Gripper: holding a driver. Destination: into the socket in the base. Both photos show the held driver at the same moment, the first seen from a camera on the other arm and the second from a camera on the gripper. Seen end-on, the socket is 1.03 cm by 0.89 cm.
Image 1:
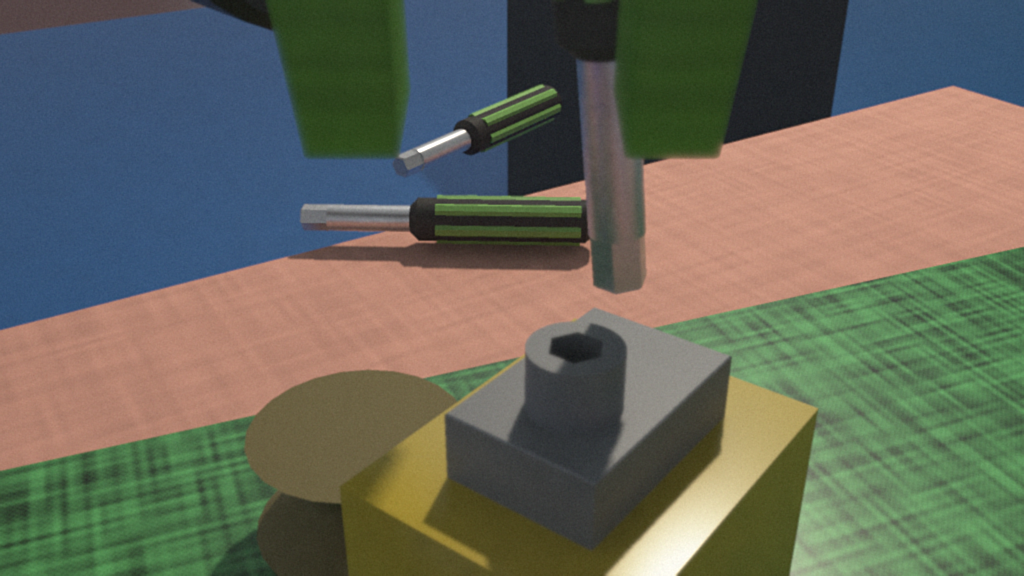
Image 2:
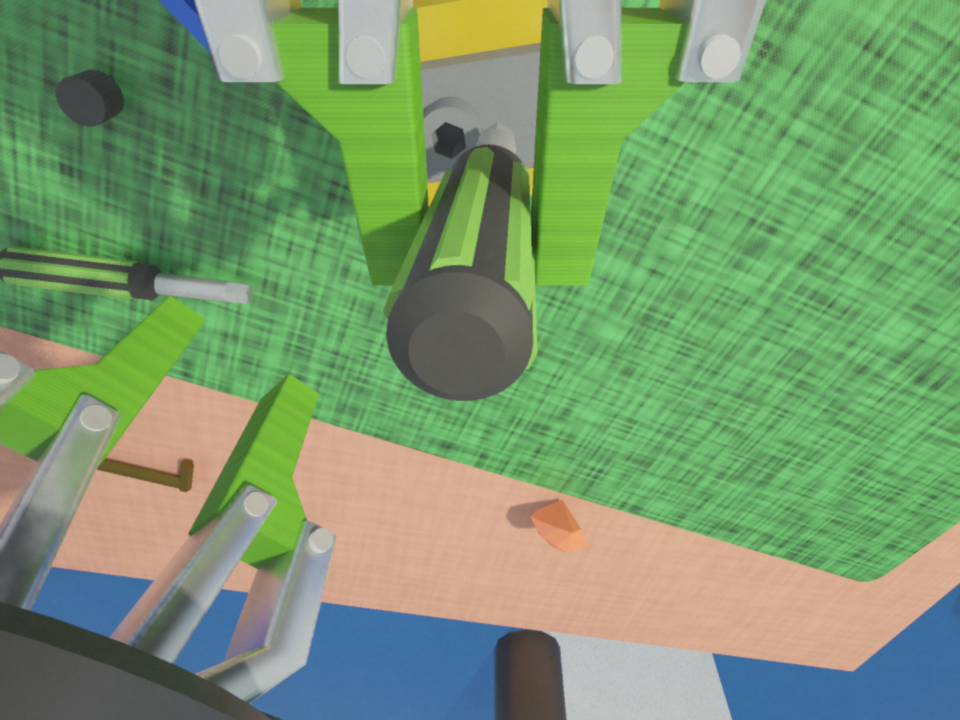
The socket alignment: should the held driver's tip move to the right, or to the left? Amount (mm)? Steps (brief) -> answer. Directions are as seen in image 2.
Tip at (497,141), socket at (448,140)
Gap along the axis ≈ 6.7 mm
Pushed straight in, it lands at (497,134)
Its miss has a component of 47.7 px to the right
Scale that way ≈ 3.65 px/mm
Offset = 47.7 / 3.65 = 13.1 mm
=> 13.1 mm left

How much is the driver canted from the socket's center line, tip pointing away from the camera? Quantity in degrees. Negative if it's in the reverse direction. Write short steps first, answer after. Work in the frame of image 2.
Tip at (497,141)
50 mm back along its center line: (487,195)
If it were straight, that would be at (499,216)
The difference has a component of 19.9 px nearer to the camera
At about 4.94 px/mm, that's 19.9 / 4.94 = 4.0 mm
Its tail end leans asin(4.0 / 50) = 5° that way, so its tip points further from the camera
=> 5

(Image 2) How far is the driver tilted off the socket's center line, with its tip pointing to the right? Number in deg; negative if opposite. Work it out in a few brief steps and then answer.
Tip at (497,141)
50 mm back along its center line: (487,195)
If it were straight, that would be at (499,216)
The difference has a component of 14.8 px to the left
At about 5.14 px/mm, that's 14.8 / 5.14 = 2.9 mm
Its tail end leans asin(2.9 / 50) = 3° that way, so its tip points to the right
=> 3

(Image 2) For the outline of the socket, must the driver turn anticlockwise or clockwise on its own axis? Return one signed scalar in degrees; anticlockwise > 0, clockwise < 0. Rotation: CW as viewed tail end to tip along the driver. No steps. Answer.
8

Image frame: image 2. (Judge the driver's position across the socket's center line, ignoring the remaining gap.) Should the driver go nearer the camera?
No

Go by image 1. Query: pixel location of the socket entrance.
(575,347)

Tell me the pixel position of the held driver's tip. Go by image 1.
(620,283)

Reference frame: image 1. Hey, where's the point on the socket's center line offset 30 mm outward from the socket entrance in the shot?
(581,185)

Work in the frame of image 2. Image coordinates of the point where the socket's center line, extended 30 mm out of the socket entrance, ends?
(441,178)

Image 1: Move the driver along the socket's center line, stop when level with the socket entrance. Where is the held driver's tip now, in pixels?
(618,315)
